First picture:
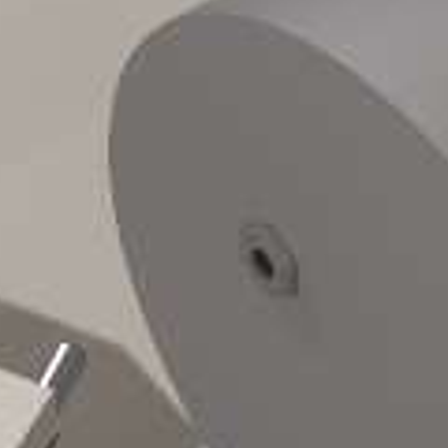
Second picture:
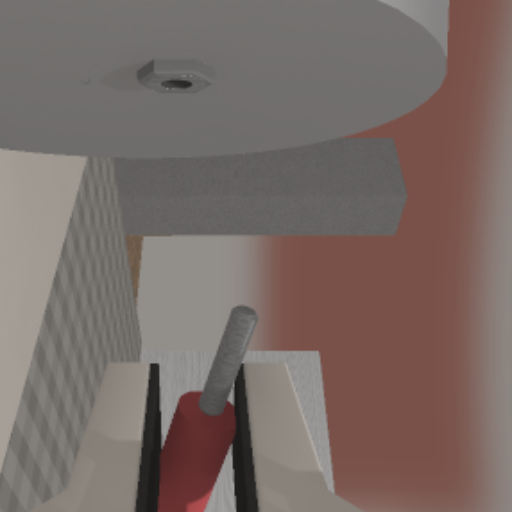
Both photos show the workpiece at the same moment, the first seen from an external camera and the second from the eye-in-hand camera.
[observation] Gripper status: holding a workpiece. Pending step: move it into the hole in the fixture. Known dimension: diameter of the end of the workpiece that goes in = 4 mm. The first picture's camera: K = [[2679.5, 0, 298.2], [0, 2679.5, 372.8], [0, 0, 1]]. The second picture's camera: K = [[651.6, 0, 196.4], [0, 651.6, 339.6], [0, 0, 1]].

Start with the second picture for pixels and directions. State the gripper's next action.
Swing the workpiece's tail end 17° right and 23° to the near side, pivoting on its leading end. Move the workpiece 9.7 mm left and 4.1 mm to the near side. Then guide it straight in.
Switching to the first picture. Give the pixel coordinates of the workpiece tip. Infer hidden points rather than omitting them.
[74, 347]
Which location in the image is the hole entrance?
[263, 263]
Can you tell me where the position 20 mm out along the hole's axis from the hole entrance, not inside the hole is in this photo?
[127, 344]
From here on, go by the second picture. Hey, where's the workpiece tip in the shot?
[246, 310]
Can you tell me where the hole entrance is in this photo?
[176, 84]
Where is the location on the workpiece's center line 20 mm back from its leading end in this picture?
[205, 420]
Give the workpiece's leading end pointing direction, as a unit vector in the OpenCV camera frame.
[0.28, -0.84, -0.47]
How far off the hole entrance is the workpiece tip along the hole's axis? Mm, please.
29.9 mm
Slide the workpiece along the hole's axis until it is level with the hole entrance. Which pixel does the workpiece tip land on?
[248, 92]
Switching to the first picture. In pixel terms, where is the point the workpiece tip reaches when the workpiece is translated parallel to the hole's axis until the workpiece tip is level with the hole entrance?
[285, 223]
